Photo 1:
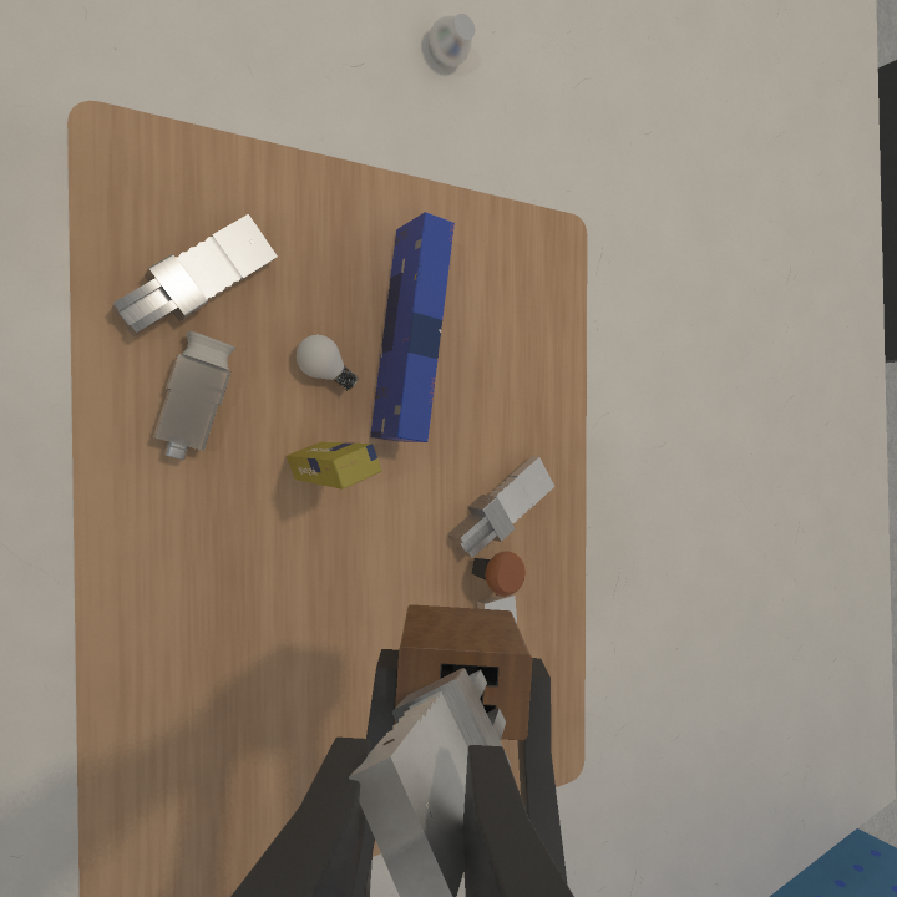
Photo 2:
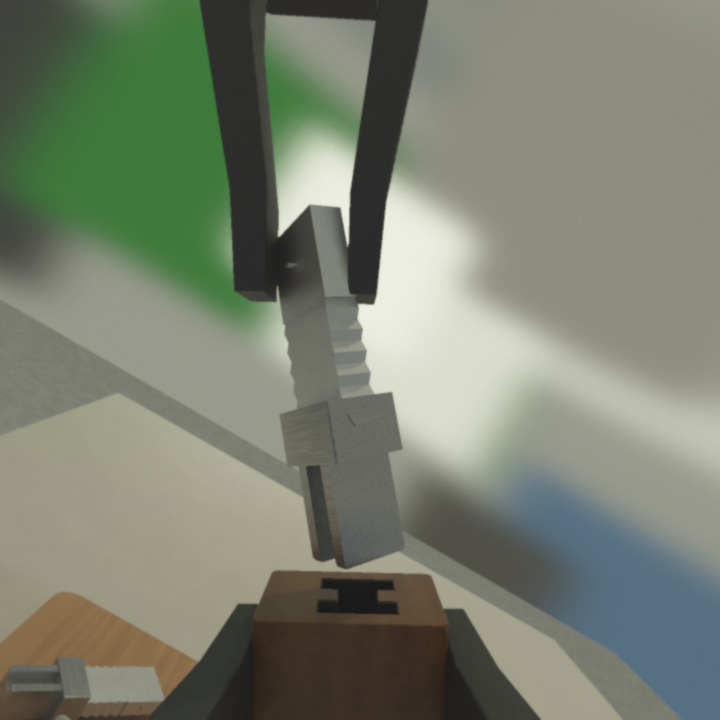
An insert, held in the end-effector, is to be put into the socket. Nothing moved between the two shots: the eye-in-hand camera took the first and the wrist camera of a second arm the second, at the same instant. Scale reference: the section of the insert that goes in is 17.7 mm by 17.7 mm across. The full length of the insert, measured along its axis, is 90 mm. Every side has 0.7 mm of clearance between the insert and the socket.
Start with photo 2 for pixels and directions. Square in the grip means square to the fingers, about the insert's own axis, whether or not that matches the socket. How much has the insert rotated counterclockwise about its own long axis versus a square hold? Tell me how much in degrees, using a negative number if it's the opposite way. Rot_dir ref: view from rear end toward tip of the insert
31
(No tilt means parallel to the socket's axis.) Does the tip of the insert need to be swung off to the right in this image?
No.
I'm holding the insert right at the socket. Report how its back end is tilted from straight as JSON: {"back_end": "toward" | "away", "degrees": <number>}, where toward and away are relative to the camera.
{"back_end": "away", "degrees": 7}
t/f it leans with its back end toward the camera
false
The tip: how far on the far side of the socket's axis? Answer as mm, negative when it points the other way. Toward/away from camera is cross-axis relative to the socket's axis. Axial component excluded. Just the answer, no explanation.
0.0
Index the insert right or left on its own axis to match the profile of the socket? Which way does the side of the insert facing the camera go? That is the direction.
Left
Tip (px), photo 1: x=469, y=706
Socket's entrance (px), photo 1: x=467, y=694
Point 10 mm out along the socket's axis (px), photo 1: x=469, y=706
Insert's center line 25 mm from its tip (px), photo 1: x=456, y=730
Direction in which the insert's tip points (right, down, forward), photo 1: [0.17, 0.13, 0.98]
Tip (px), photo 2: x=358, y=555
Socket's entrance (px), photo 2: x=357, y=595
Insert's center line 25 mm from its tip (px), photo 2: x=342, y=458
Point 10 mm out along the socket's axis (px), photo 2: x=358, y=556
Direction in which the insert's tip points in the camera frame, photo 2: [0.17, 0.98, -0.13]
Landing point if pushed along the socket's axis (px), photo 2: x=357, y=595
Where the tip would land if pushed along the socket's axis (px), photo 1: x=467, y=694
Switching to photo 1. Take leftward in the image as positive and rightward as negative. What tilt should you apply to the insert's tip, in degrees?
10°
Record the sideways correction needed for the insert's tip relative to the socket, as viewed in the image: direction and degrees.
Left, 10°
